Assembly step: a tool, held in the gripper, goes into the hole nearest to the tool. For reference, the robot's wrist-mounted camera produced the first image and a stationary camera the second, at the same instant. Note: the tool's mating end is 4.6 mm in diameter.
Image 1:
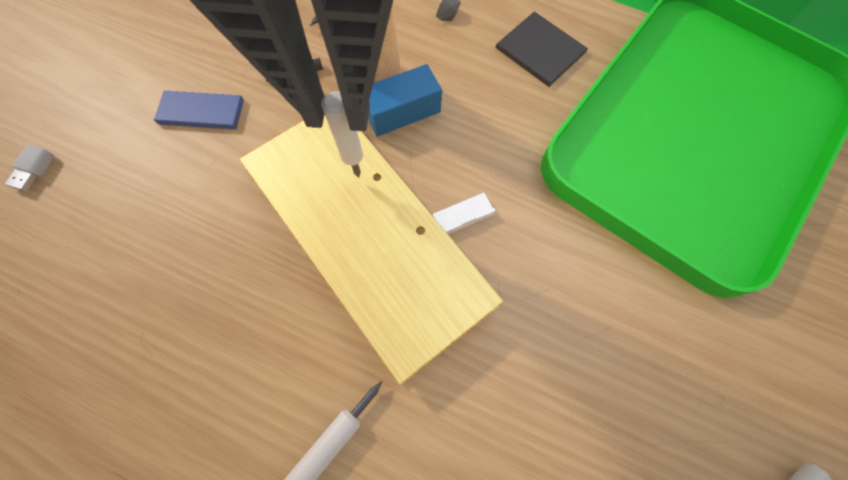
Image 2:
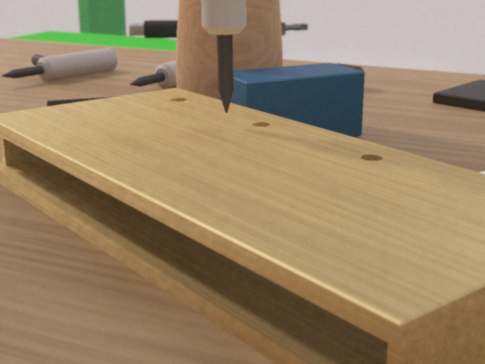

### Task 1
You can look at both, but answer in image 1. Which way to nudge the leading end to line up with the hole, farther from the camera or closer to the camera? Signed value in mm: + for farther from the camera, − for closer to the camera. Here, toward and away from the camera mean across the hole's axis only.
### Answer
0.0
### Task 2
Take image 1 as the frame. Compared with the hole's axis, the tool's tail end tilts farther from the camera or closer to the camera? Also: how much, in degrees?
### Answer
Farther, 1°
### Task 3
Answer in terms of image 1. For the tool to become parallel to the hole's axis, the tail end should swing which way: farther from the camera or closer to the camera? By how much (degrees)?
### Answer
Closer, 1°
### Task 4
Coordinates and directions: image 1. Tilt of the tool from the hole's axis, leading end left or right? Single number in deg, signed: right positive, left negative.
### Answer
+1
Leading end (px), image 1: (358, 177)
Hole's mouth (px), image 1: (377, 177)
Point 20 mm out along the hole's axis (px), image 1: (373, 160)
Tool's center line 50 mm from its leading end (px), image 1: (343, 128)
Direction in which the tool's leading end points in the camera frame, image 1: [0.01, 0.35, 0.94]
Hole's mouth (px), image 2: (261, 124)
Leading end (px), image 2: (226, 112)
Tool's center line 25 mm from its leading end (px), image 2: (224, 26)
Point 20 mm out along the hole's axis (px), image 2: (261, 57)
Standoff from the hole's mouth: 4.3 mm
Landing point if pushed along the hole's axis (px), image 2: (226, 126)
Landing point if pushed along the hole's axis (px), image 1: (359, 181)
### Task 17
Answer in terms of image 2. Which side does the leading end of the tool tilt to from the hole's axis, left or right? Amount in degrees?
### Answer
Right, 1°
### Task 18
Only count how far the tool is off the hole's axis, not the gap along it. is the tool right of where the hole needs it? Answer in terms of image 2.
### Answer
no
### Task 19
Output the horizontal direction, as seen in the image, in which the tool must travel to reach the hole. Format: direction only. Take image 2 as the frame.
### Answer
right
